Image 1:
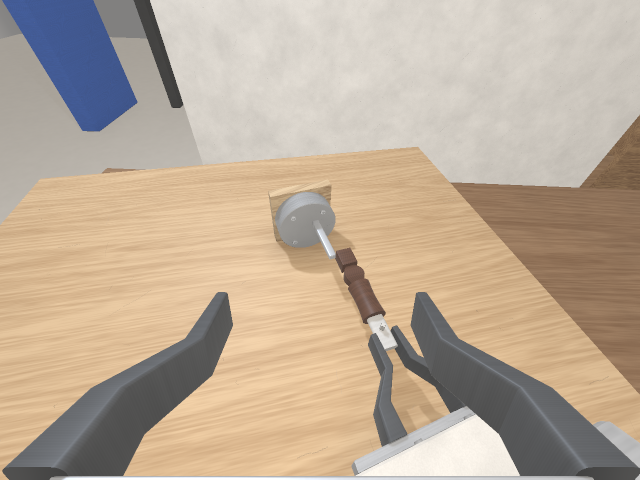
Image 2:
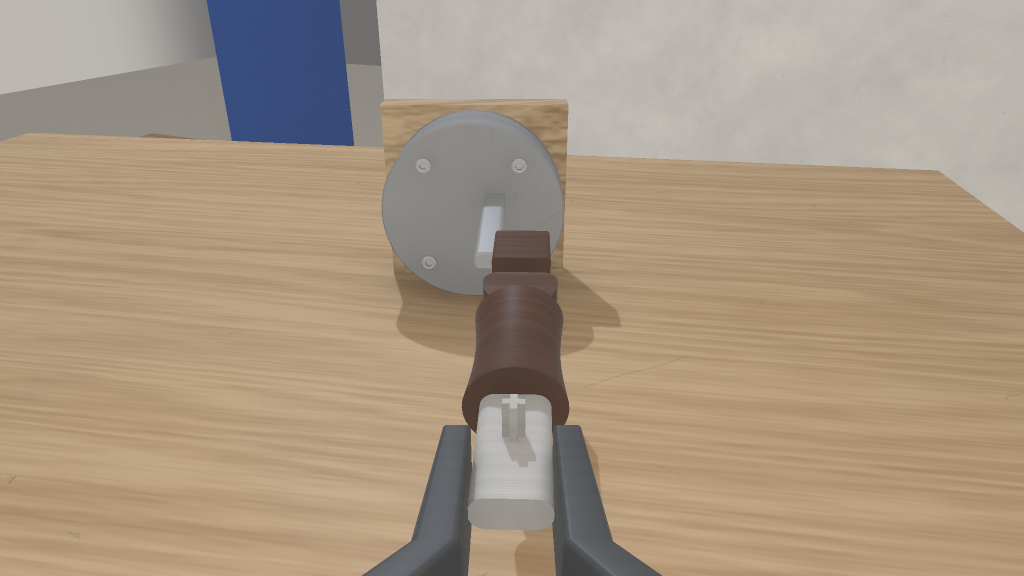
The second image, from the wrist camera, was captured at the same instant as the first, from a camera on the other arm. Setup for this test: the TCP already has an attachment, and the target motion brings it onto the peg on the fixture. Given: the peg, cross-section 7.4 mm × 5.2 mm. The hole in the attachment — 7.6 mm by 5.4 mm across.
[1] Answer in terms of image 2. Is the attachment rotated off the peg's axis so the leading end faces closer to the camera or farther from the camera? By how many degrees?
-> Closer, 2 degrees
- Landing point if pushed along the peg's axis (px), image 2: (522,250)
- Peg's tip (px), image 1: (333,257)
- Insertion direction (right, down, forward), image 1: [-0.34, -0.68, 0.65]
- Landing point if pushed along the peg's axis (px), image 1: (342,252)
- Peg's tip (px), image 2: (488,261)
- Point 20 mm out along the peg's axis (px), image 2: (484,294)
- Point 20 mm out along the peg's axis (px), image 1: (341,273)
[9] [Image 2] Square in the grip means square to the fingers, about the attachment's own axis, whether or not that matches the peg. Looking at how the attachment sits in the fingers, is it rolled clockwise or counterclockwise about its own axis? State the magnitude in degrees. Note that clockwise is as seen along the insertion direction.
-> 0 degrees
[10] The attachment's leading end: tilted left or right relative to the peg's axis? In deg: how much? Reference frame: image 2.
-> Right, 1 degree
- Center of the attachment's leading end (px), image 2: (522,251)
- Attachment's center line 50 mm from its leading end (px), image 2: (517,353)
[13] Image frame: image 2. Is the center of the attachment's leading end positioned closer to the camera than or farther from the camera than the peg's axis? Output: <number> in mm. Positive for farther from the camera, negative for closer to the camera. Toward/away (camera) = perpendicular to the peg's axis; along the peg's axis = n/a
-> -3.9
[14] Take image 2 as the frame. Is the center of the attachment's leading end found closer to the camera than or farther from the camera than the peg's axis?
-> Closer
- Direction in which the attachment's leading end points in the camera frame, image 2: [0.03, -0.47, 0.88]
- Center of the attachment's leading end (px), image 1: (342,253)
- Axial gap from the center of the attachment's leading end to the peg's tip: 0.5 mm
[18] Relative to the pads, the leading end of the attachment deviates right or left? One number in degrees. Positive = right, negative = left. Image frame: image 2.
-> 2
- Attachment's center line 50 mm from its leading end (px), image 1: (364,298)
